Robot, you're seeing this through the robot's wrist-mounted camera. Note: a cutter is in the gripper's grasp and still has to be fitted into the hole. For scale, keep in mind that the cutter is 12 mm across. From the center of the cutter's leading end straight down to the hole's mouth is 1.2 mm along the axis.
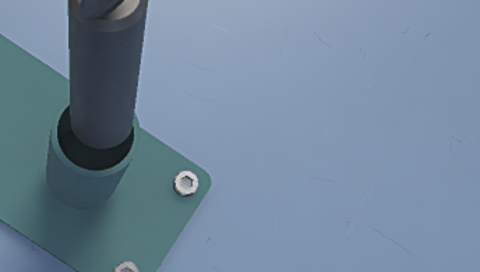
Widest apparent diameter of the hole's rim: 78 px
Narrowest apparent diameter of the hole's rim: 75 px
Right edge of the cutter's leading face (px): [126, 122]
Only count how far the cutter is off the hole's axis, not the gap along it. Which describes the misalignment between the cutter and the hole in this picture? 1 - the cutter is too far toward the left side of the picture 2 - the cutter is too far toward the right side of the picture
2
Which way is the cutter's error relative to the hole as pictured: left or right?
Right
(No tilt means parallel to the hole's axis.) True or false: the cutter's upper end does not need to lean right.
false
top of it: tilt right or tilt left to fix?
right
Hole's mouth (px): [95, 132]
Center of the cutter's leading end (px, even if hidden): [101, 122]
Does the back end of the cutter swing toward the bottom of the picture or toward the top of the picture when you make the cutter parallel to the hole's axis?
Down
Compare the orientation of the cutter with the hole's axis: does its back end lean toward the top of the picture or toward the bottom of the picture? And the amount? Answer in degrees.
Up, 12 degrees
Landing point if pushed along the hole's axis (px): [101, 124]
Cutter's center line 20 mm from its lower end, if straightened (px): [111, 94]
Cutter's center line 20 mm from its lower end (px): [104, 71]
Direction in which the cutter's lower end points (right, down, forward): [-0.04, 0.36, 0.93]
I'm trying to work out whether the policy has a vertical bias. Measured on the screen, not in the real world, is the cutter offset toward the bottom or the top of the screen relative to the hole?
Top
